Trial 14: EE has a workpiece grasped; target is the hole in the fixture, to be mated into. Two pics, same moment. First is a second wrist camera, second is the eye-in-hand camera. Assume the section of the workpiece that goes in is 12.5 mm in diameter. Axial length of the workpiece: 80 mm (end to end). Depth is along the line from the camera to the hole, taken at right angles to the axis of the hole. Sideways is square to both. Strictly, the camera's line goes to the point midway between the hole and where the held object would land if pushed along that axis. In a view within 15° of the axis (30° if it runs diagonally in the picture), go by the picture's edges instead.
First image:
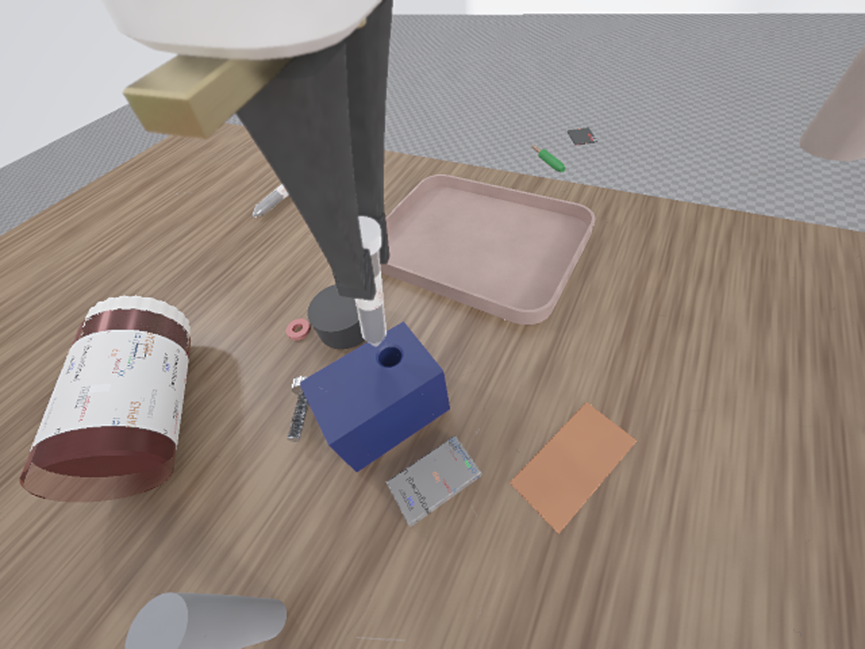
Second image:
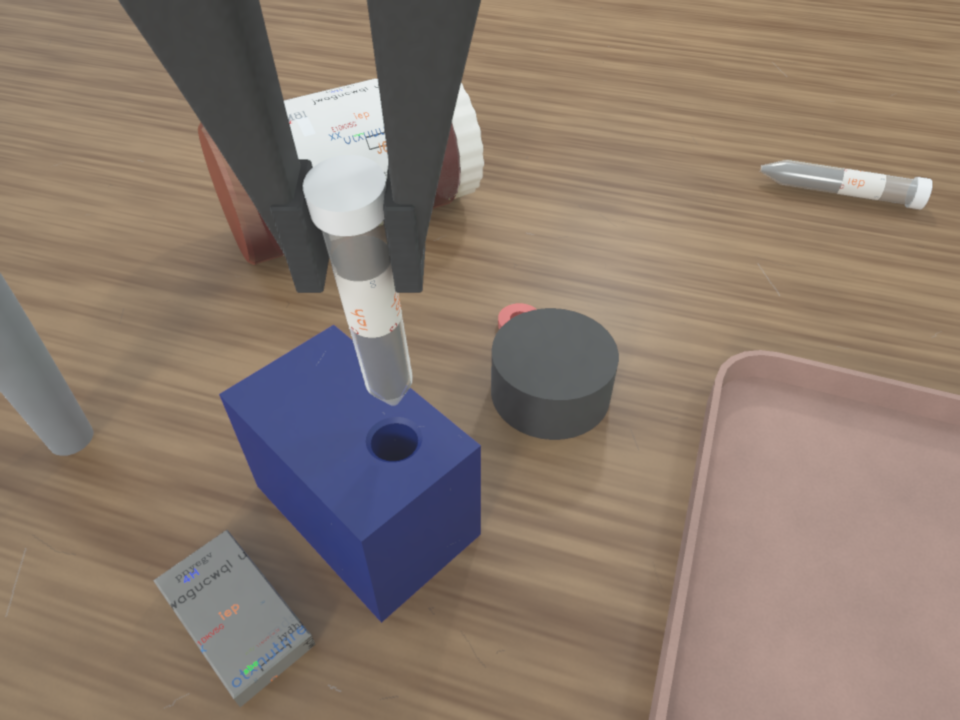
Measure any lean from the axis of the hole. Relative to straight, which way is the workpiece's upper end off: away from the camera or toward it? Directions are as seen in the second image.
Its upper end is off toward the camera.
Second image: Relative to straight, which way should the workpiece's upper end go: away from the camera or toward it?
Its upper end should go away from the camera.
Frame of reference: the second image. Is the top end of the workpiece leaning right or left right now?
Left
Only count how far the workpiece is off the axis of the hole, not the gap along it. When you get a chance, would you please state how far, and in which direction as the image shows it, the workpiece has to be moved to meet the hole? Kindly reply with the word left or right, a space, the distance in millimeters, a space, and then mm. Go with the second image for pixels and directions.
left 1.4 mm
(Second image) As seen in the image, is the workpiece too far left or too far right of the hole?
Too far right
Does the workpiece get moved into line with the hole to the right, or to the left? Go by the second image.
left
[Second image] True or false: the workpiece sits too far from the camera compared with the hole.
True
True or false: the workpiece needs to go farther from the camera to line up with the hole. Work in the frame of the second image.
False
